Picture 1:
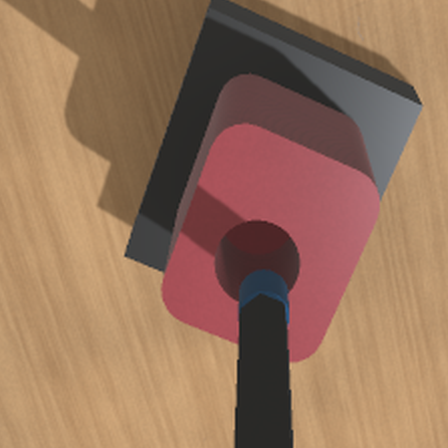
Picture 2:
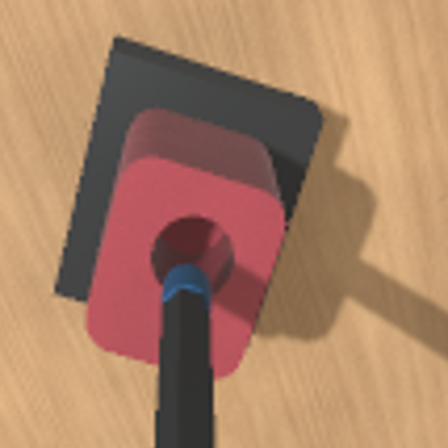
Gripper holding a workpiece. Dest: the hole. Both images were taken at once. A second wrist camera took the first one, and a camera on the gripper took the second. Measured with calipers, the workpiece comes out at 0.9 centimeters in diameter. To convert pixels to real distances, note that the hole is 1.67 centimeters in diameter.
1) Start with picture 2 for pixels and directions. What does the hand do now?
It's lined up and straight, so guide it straight in.

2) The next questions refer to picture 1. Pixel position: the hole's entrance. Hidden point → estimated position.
[257, 264]

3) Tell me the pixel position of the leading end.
[263, 292]

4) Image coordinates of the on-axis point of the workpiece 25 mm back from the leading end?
[263, 340]

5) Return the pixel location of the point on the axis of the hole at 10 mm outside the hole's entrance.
[256, 280]

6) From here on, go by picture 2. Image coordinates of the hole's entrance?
[192, 259]

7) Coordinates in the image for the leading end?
[186, 287]

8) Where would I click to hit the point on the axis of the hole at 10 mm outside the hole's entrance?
[193, 274]

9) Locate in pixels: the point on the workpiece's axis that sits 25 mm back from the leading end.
[186, 332]

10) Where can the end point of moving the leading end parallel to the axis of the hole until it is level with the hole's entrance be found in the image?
[186, 260]

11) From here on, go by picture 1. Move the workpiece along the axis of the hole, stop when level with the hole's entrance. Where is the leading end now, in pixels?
[263, 263]

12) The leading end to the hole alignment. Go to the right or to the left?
left
